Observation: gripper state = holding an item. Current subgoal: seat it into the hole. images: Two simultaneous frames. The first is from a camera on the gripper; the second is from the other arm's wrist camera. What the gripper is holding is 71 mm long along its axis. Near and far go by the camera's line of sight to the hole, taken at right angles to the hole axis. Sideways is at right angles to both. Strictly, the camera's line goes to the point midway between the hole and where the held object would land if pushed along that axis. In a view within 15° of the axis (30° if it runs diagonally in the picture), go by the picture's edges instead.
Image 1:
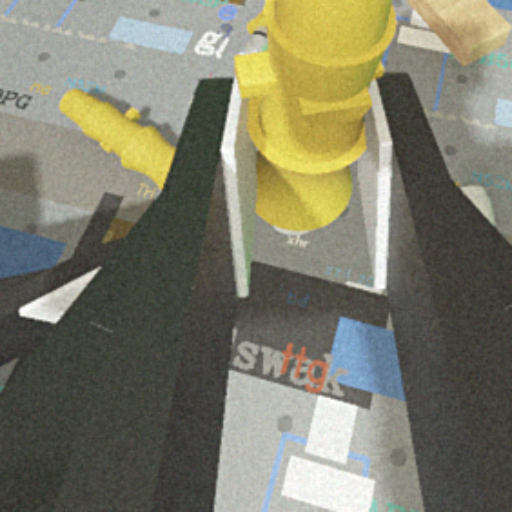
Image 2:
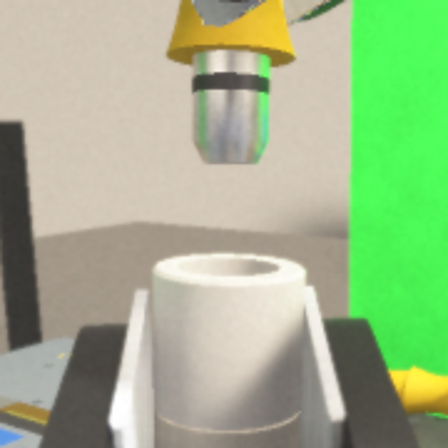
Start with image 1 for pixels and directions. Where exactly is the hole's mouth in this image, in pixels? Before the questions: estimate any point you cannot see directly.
(136, 295)
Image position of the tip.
(292, 213)
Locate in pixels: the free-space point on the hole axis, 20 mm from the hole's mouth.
(104, 265)
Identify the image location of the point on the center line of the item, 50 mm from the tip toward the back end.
(324, 47)
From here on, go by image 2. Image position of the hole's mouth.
(229, 266)
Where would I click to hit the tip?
(230, 163)
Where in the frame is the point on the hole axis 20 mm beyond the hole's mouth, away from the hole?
(232, 66)
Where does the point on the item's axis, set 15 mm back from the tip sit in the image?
(231, 51)
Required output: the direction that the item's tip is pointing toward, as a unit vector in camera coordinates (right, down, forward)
[-0.02, 0.99, 0.13]
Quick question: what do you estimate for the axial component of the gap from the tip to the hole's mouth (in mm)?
9 mm
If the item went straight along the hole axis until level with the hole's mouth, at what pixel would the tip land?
(229, 226)
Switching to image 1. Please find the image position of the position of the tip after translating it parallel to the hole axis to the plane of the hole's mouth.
(294, 229)
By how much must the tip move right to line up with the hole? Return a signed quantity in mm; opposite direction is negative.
-31
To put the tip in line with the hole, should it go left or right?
Left
